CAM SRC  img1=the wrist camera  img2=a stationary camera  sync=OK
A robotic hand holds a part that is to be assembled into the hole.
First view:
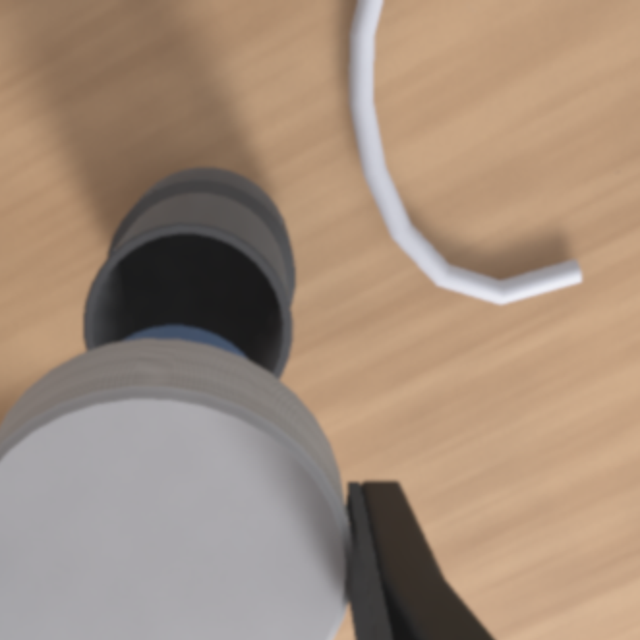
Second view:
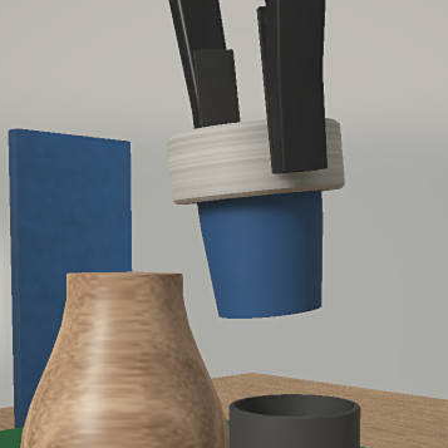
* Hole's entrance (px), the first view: (187, 331)
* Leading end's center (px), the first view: (176, 414)
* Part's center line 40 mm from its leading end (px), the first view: (158, 548)
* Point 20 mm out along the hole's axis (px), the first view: (180, 360)
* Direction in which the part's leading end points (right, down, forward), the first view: [0.00, -0.47, 0.88]
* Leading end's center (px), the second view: (270, 310)
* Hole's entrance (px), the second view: (294, 404)
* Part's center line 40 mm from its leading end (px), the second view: (255, 155)
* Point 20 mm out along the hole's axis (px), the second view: (294, 329)
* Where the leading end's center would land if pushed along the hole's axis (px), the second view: (270, 406)
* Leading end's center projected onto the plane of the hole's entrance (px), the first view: (185, 371)
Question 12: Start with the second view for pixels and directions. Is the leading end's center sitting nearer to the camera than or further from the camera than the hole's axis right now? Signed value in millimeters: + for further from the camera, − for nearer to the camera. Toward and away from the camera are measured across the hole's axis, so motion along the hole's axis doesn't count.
-2.4
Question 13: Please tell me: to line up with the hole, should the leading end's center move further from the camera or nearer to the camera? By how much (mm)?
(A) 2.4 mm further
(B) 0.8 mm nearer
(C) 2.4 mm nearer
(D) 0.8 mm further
A
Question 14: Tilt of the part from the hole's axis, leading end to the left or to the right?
Right
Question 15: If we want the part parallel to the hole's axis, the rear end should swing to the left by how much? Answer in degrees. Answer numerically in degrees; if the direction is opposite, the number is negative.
-5
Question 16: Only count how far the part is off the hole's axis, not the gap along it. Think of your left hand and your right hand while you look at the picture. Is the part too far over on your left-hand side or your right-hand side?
It's too far over on the left-hand side.
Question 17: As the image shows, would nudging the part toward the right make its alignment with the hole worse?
No
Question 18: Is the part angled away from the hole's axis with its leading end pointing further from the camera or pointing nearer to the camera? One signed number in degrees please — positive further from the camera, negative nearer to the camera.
3
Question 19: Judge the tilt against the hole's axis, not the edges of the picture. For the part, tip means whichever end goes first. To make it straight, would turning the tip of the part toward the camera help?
Yes
